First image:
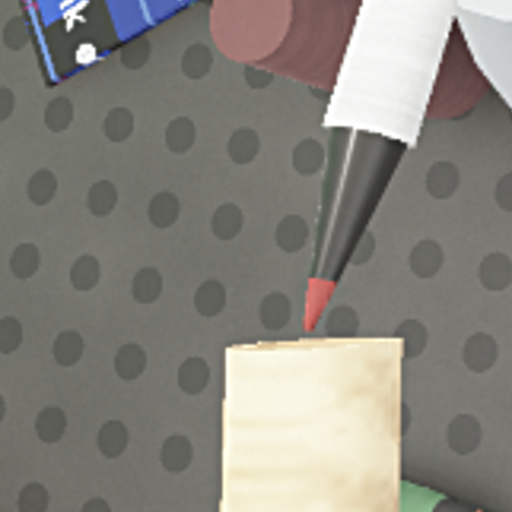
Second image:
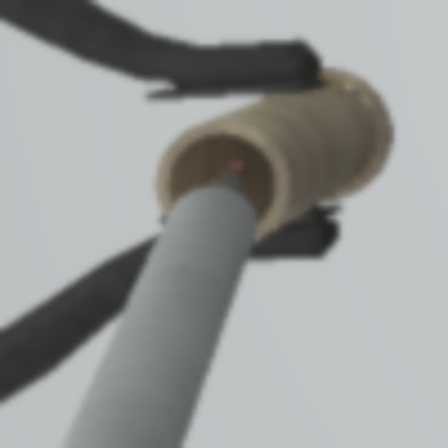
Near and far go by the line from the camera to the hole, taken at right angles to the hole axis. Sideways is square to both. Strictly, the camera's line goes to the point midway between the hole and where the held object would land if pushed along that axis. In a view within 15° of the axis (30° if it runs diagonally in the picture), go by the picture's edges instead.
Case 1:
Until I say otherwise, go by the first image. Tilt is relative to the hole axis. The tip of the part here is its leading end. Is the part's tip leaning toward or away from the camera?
It's leaning toward the camera.
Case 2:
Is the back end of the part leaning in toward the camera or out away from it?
away
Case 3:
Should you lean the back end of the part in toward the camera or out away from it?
toward
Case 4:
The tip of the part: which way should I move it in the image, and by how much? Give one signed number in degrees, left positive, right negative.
-15°
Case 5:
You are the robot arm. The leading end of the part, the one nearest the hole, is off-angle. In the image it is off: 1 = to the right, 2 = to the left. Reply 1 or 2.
2
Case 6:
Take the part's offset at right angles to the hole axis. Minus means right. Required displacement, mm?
-1 mm
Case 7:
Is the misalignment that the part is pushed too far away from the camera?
Yes
